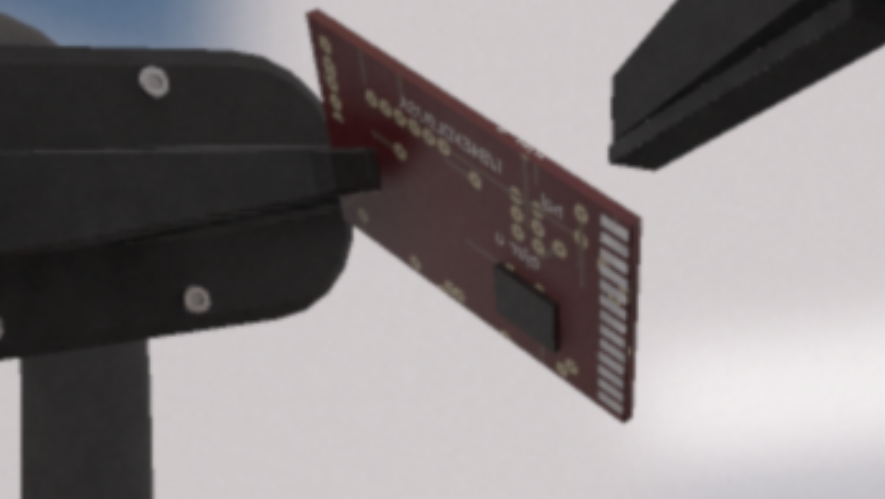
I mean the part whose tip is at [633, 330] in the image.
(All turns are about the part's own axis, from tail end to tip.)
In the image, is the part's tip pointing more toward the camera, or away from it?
toward
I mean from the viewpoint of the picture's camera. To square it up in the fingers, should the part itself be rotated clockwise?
yes
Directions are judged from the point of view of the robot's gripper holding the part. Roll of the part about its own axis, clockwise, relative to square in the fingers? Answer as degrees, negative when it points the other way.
18
